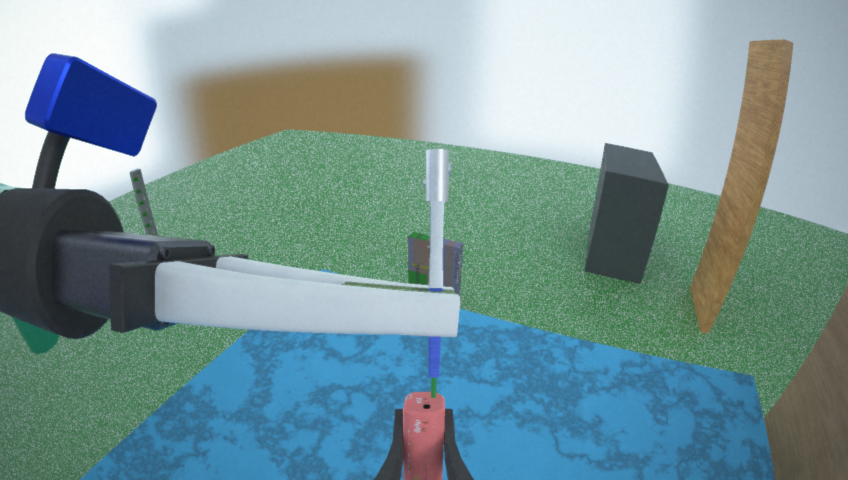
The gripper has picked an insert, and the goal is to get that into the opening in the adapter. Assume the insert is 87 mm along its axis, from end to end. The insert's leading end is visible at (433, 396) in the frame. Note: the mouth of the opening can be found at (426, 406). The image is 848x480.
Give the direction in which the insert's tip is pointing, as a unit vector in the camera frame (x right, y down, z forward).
[-0.01, 1.00, 0.05]
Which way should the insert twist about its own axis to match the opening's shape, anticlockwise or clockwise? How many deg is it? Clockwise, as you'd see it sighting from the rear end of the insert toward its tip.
Unclear from this view: probably between 23° clockwise and 25° anticlockwise. A closer look or another angle would help.
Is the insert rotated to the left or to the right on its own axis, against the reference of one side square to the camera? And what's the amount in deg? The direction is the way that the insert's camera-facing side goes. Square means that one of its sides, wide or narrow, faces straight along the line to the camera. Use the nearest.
Hard to tell from this view: somewhere between 13° left and 34° right. I'd look again from closer, or from another side.
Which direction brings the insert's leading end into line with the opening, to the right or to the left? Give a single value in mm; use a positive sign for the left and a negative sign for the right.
2
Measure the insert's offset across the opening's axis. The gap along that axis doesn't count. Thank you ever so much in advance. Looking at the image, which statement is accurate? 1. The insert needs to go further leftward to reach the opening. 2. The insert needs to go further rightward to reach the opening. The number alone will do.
1
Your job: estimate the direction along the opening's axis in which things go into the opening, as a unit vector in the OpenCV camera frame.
[-0.01, 1.00, 0.00]
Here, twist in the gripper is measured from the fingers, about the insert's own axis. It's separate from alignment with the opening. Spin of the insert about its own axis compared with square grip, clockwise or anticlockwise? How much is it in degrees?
Hard to tell from this view: probably between 32° clockwise and 15° anticlockwise. I'd look again from closer, or from another side.
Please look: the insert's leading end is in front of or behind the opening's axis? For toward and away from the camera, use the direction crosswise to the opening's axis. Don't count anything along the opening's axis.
behind
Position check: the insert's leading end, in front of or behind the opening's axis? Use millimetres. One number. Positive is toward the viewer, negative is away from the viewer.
-5
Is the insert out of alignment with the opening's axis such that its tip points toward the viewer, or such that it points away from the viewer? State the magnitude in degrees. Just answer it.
3° away
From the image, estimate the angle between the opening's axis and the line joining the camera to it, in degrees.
66
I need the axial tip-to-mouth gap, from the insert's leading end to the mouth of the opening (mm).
2
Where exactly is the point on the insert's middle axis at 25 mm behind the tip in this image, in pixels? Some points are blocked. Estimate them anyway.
(434, 331)
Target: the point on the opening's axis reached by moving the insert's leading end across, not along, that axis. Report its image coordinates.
(426, 401)
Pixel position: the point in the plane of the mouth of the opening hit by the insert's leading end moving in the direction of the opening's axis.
(433, 400)
